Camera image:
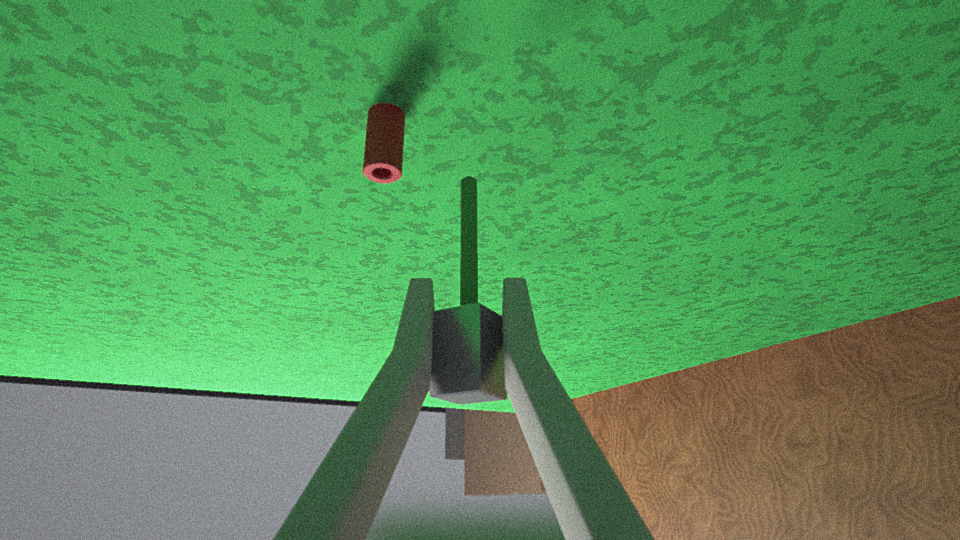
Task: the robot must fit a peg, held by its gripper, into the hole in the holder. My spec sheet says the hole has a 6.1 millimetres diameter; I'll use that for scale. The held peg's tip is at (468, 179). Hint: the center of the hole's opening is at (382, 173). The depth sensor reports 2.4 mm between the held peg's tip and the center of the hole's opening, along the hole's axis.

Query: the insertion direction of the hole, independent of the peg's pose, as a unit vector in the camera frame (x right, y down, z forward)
[-0.01, -0.92, 0.39]
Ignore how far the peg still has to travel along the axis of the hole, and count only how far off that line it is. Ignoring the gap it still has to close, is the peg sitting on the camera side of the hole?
Yes
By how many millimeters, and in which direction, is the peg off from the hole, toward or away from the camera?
3.6 mm toward the camera
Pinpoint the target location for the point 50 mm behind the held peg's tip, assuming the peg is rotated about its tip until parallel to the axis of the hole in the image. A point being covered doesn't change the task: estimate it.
(468, 323)
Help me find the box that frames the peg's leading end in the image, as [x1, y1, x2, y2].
[463, 176, 474, 181]
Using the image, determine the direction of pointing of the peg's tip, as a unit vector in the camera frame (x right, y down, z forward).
[-0.01, -0.92, 0.38]
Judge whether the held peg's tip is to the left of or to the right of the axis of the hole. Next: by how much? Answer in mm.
Right, 28.7 mm
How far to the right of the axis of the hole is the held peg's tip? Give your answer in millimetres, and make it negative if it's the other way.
28.7
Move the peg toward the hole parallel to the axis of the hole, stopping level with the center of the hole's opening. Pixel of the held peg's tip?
(468, 172)
